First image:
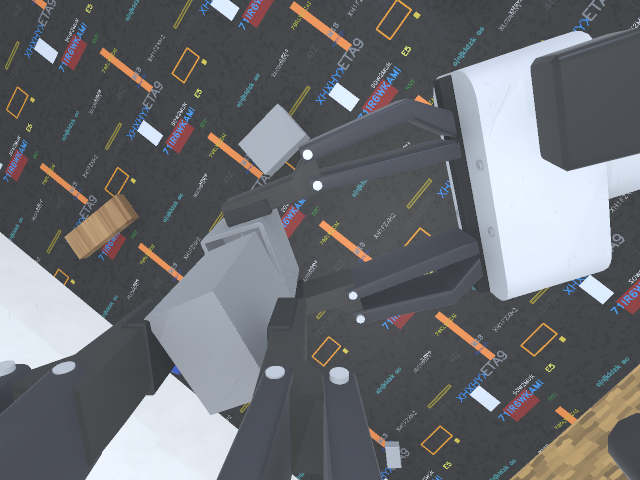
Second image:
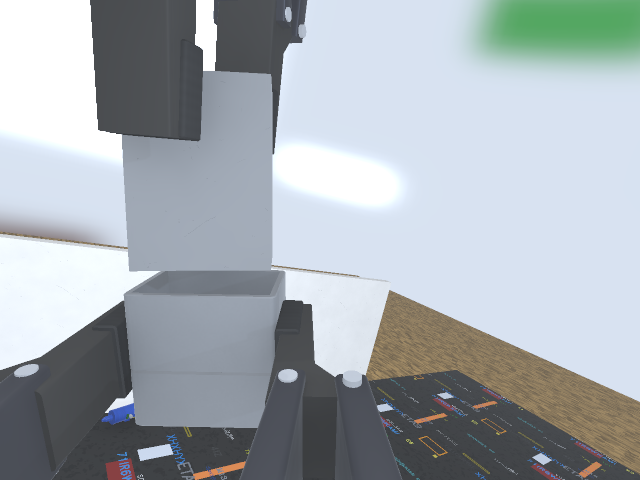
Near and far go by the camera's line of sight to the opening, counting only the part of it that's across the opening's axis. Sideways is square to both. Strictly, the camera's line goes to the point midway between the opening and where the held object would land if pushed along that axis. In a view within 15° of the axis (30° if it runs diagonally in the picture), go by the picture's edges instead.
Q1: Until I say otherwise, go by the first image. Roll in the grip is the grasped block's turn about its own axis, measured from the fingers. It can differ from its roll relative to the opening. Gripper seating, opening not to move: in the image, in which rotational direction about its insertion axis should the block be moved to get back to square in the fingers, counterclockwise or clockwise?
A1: Clockwise

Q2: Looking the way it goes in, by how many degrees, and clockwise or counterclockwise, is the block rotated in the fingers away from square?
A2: It's rotated 24.5° counterclockwise away from square.

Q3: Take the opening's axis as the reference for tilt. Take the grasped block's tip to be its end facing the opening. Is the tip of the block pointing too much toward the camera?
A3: Yes

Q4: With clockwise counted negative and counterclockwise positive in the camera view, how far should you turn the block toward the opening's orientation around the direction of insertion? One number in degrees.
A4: -6.9°

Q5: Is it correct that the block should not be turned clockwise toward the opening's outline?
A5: No

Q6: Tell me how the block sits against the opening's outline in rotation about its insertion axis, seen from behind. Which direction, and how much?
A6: Counterclockwise, 6.9 degrees

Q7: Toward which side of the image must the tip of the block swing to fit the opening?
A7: Left

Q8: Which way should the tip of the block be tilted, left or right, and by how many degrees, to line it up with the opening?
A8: Left, 2.4 degrees

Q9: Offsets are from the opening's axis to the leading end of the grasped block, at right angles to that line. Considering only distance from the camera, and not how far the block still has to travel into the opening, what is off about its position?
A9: It is too close to the camera

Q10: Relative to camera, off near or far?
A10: Near

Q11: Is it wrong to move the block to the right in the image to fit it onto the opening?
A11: Yes

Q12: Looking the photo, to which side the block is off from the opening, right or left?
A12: Right
